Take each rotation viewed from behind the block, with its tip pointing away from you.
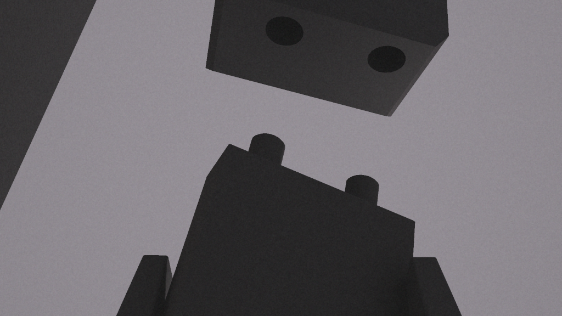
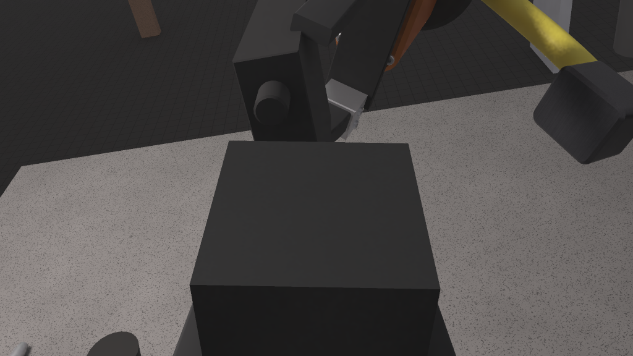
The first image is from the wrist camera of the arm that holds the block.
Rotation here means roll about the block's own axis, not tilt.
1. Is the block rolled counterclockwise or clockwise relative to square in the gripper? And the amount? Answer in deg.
Clockwise, 25°
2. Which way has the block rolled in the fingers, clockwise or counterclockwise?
Clockwise
